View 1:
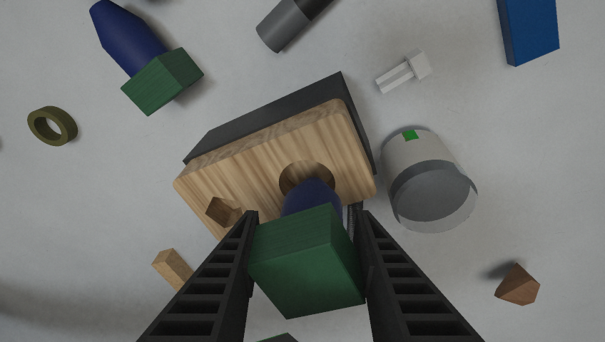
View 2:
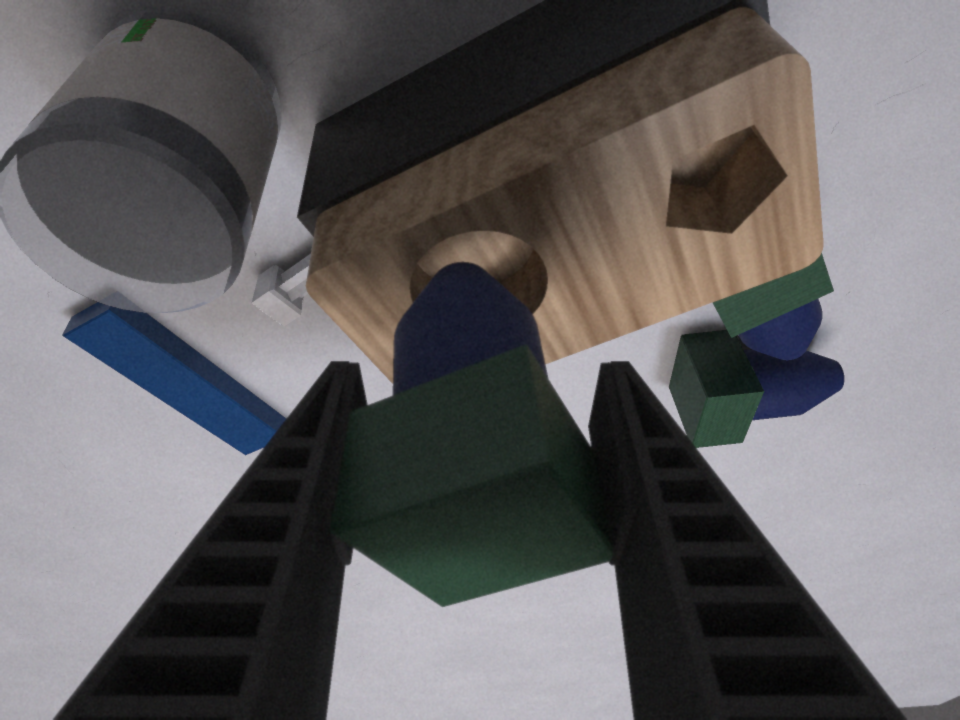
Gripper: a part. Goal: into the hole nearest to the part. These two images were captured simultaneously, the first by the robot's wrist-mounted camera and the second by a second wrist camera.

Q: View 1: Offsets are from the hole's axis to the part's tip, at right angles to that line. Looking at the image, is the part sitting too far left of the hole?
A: No

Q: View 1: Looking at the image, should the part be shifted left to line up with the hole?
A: Yes

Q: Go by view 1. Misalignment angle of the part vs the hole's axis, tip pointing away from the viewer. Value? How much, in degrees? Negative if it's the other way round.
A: 0

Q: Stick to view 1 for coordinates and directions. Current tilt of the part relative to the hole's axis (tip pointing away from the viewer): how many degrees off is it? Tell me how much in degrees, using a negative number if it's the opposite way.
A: 0

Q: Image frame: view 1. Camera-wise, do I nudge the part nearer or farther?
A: nearer
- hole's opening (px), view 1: [306, 184]
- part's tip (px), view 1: [314, 186]
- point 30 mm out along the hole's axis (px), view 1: [301, 225]
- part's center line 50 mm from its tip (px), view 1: [307, 267]
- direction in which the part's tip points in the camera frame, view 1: [0.08, -0.52, 0.85]
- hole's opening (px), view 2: [479, 288]
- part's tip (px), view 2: [461, 285]
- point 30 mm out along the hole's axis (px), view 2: [492, 399]
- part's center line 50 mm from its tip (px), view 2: [481, 498]
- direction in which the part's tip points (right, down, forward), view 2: [-0.08, -0.73, 0.68]
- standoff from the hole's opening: 0 mm
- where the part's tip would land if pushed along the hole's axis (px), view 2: [461, 284]
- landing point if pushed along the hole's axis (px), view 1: [314, 186]
